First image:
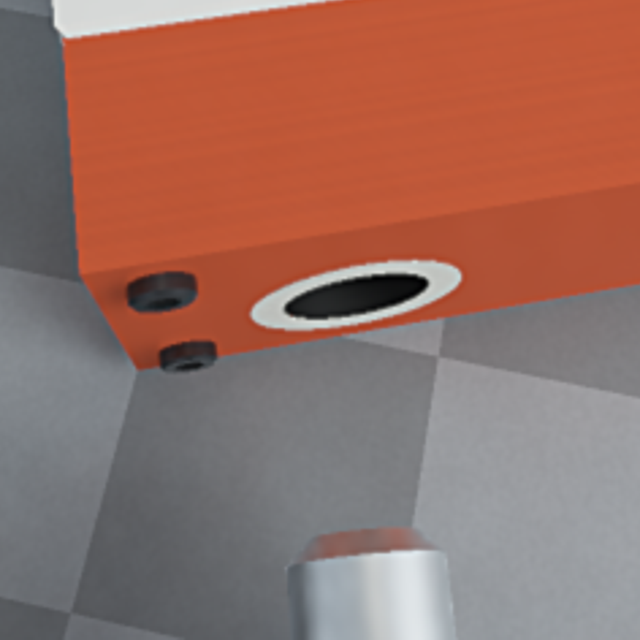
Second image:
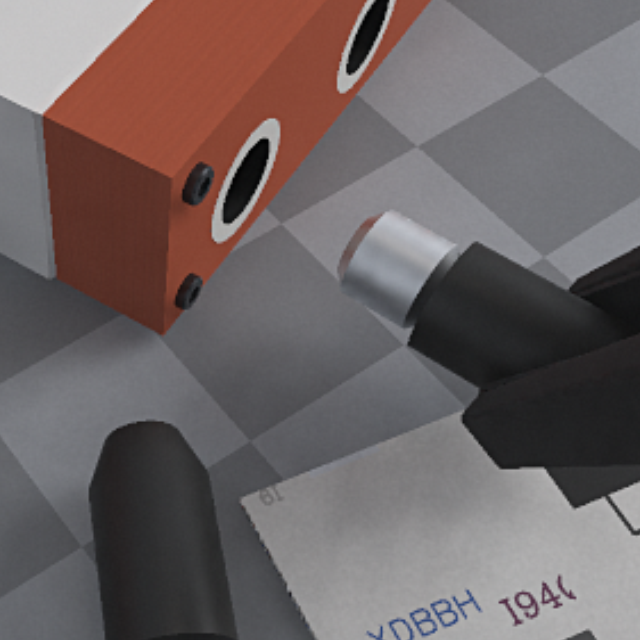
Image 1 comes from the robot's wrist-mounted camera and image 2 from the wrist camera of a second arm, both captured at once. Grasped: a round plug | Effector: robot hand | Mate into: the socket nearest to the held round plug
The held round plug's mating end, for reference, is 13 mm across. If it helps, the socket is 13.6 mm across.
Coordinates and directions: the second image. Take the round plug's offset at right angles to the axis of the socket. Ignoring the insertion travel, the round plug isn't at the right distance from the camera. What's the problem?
It's too close to the camera.
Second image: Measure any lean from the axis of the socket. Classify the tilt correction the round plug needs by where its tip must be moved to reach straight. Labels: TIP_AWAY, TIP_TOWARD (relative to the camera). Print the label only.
TIP_TOWARD
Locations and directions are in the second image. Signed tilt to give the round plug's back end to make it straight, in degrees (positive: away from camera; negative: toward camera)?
+3°
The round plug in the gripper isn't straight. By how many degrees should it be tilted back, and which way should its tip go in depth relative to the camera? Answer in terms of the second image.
3°, tip toward the camera
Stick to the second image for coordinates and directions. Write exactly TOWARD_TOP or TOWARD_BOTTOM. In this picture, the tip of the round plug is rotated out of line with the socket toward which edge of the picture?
TOWARD_TOP
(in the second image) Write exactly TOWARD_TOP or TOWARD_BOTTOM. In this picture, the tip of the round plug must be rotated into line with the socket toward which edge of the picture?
TOWARD_BOTTOM
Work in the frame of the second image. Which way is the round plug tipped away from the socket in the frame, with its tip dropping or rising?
rising
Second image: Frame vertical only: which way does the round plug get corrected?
Toward the top
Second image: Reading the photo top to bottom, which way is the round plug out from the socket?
Toward the bottom
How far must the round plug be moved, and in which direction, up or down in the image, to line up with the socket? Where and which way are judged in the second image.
1.3 mm up
